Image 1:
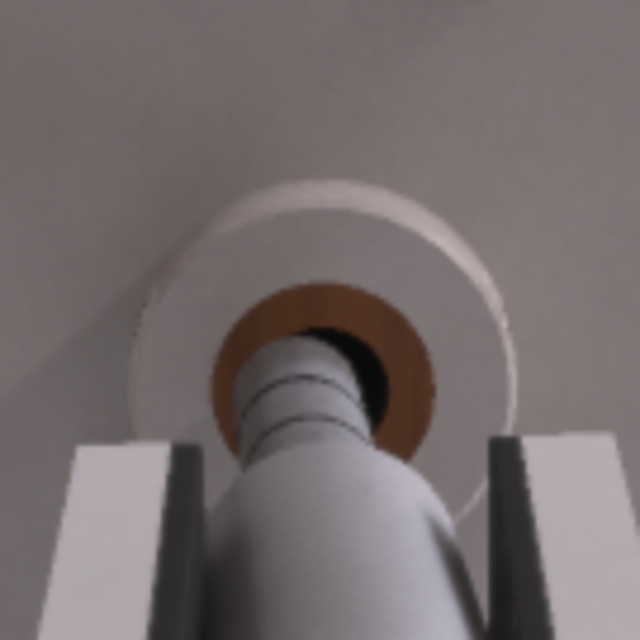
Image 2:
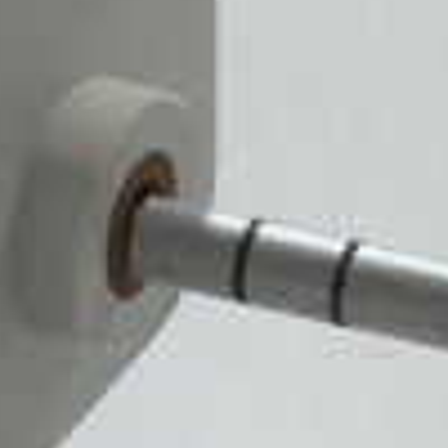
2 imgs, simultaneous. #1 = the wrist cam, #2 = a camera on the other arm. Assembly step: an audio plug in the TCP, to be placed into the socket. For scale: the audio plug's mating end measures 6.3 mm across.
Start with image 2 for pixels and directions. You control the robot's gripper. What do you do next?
Tilt the audio plug's tail end 3° closer to the camera, pivoting on its tip. Shift the audio plug 1 mm up in the image and 1 mm farther from the camera. Then push it straight in.

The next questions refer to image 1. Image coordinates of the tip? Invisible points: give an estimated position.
(294, 394)

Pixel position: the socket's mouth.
(323, 392)

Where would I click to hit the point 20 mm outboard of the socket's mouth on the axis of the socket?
(322, 500)

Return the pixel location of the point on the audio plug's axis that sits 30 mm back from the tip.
(328, 568)

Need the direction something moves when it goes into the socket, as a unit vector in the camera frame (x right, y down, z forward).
[-0.01, -0.29, 0.96]

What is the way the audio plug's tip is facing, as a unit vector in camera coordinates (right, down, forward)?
[-0.07, -0.29, 0.95]

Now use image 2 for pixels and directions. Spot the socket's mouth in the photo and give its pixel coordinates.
(141, 224)

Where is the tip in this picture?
(135, 235)

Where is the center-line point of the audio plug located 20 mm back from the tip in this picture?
(390, 292)

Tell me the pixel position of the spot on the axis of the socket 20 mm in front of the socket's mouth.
(389, 289)

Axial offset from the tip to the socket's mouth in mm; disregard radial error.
0 mm

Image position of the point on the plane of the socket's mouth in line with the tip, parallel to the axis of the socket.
(131, 234)

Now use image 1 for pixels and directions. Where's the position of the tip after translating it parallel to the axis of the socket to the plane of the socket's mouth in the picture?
(294, 392)
